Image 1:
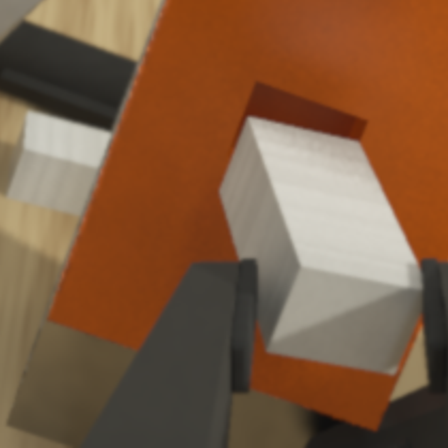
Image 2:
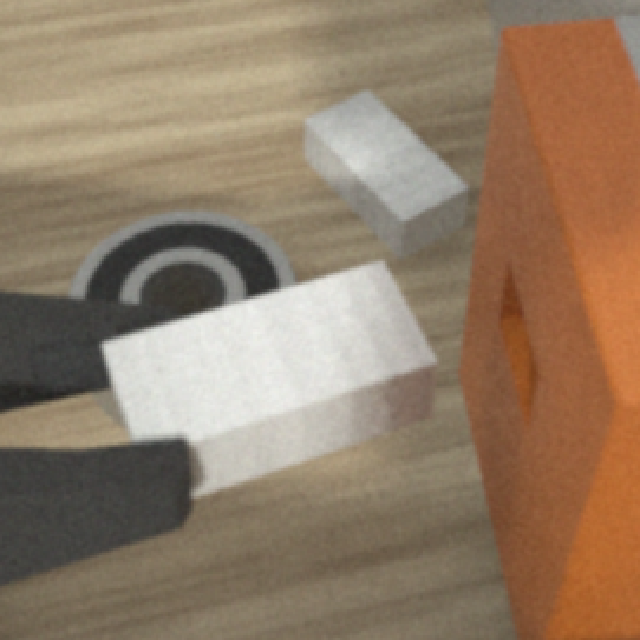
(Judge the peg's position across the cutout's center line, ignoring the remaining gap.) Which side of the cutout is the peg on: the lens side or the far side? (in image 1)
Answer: the lens side
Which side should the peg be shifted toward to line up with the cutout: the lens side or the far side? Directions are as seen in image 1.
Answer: the far side
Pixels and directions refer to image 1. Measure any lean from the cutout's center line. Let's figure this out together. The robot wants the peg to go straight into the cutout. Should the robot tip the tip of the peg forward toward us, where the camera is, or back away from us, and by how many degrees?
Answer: Back away from us, 4.0 degrees.
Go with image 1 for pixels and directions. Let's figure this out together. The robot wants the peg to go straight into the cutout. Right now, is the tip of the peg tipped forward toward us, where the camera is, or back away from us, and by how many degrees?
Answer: Forward toward us, 4.0 degrees.
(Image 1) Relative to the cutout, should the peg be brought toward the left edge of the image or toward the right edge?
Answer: It should be brought toward the right edge.
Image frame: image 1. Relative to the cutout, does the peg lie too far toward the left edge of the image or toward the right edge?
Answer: It lies too far toward the left edge.
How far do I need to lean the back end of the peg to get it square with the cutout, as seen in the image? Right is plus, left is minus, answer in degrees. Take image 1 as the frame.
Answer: -13.5°
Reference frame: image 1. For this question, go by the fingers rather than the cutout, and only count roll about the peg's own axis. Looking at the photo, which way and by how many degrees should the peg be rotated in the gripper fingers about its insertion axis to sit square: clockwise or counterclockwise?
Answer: counterclockwise, 21.1°
